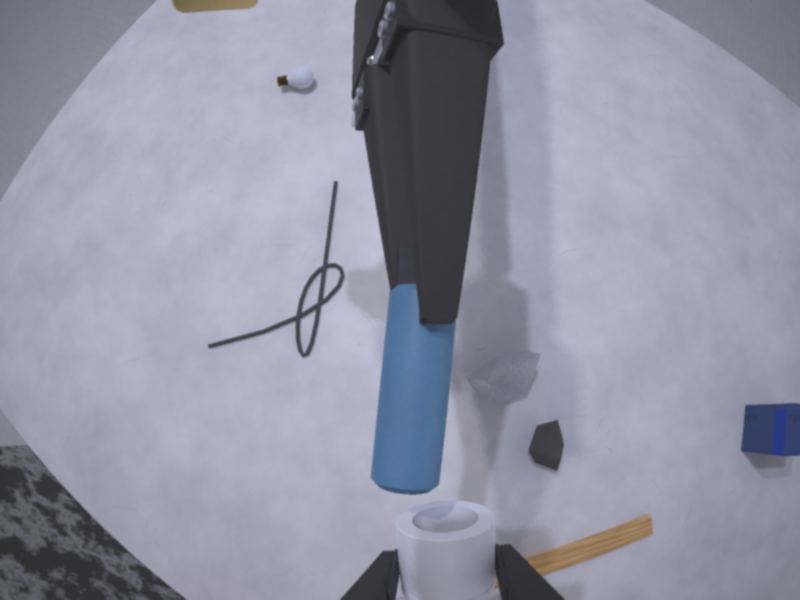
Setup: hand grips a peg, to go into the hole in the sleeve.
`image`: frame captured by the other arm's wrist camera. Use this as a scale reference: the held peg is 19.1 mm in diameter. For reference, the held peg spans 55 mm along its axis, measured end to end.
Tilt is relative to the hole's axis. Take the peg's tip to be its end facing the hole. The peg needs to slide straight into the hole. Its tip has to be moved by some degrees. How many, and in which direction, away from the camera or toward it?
4 degrees, away from the camera.

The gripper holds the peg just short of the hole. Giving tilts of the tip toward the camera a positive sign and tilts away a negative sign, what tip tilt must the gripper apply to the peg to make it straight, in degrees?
-4°

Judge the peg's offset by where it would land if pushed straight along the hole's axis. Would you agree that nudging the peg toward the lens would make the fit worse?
Yes

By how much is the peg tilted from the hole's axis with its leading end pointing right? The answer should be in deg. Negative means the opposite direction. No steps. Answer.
-9

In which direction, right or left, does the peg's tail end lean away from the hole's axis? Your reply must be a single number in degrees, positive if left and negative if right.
-9
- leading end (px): (404, 486)
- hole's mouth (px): (445, 518)
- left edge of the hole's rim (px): (412, 520)
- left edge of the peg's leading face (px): (377, 483)
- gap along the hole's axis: 12.7 mm
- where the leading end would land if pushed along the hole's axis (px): (407, 527)
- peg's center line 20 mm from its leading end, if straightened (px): (399, 417)
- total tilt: 10°
